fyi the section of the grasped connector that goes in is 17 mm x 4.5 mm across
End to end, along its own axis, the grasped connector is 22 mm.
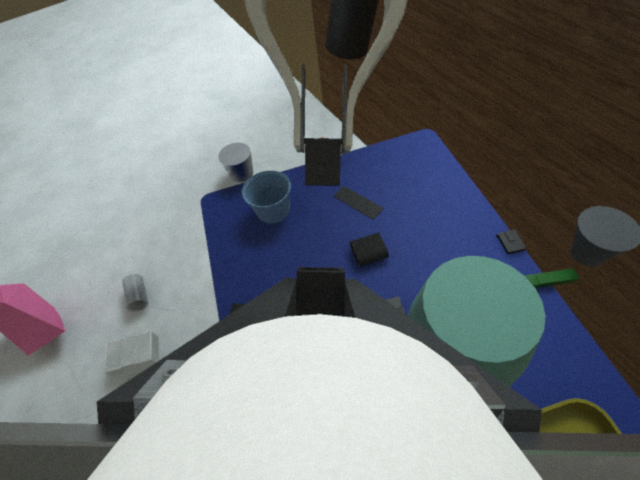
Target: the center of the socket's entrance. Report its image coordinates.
(320, 269)
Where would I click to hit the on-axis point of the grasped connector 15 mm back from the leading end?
(322, 154)
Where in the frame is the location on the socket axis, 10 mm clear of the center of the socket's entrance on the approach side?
(321, 249)
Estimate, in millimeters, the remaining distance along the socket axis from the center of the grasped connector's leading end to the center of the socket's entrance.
41.4 mm
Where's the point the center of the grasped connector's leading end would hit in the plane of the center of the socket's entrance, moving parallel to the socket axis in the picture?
(320, 269)
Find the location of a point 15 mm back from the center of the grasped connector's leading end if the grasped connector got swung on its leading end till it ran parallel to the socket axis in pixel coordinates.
(322, 154)
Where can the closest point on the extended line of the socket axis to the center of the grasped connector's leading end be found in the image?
(322, 185)
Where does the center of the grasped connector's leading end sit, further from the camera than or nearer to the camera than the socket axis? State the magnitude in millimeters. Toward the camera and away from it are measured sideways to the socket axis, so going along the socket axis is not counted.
Hard to tell from this view: probably between 10.0 mm nearer and 2.0 mm further. A closer look or another angle would help.
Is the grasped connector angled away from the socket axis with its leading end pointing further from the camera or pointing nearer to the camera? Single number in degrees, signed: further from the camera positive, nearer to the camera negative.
0.0
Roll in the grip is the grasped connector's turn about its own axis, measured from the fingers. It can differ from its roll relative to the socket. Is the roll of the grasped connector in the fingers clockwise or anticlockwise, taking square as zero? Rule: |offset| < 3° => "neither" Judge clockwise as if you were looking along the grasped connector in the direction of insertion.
neither
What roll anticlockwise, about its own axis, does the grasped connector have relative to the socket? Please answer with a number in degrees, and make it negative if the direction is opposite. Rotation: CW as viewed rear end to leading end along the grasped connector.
0.0
